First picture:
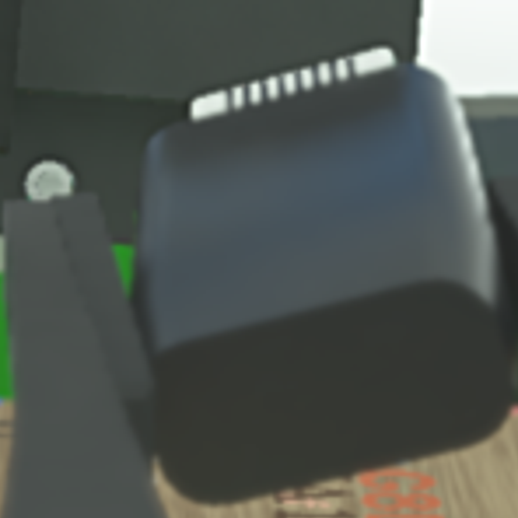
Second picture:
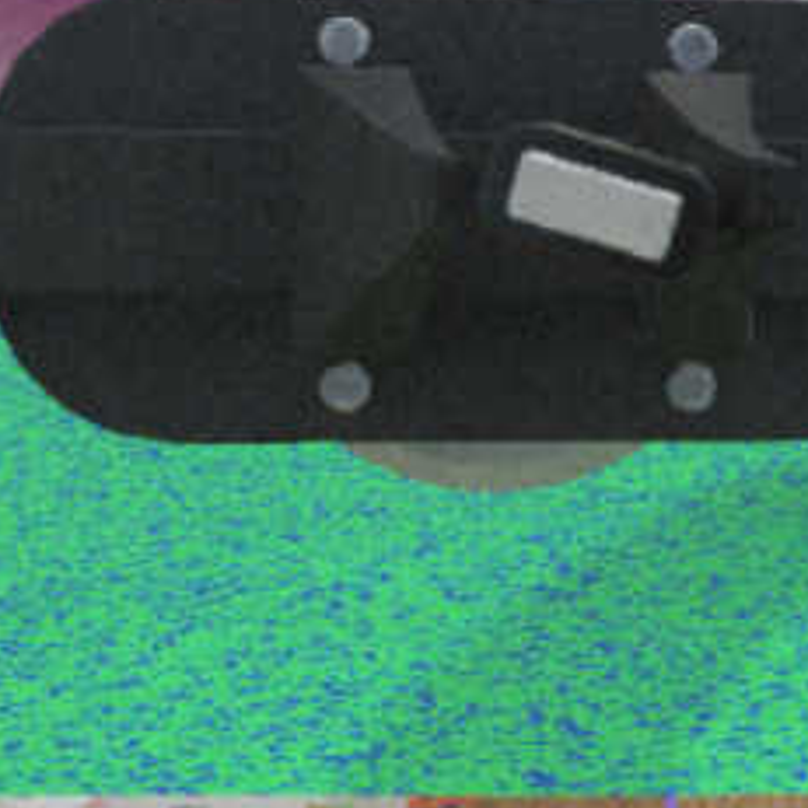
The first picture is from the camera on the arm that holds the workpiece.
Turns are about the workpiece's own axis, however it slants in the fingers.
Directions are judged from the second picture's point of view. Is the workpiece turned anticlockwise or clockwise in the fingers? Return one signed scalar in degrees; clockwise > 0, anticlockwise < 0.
+16
